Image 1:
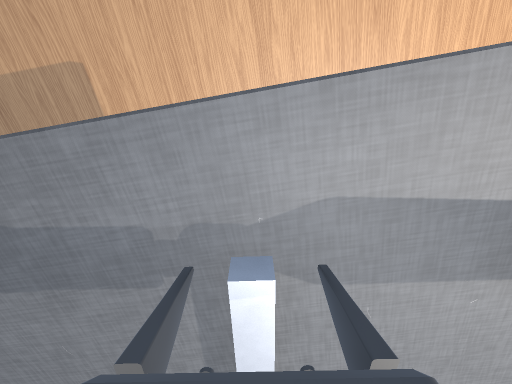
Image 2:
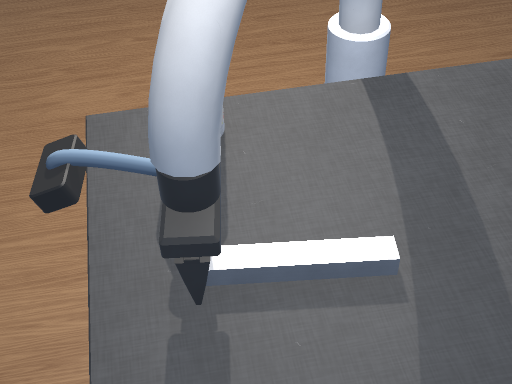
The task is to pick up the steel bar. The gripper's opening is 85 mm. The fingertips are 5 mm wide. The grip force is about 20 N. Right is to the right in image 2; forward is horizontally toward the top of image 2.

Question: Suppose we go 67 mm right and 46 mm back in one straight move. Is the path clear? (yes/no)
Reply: no
